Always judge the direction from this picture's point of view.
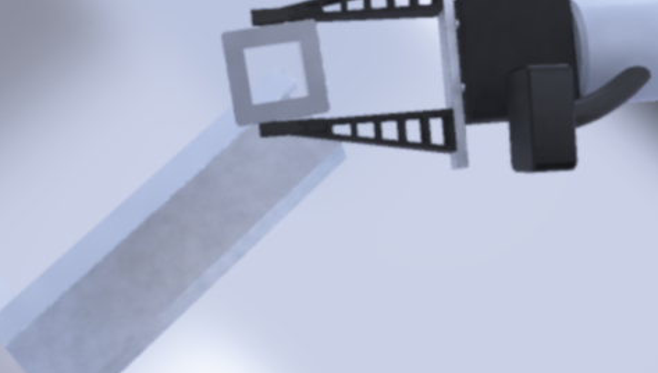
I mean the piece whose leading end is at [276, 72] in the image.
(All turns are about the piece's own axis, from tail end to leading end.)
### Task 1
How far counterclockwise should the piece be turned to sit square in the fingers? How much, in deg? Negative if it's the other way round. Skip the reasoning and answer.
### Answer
-6

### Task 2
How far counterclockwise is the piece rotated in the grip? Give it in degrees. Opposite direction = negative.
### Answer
+6
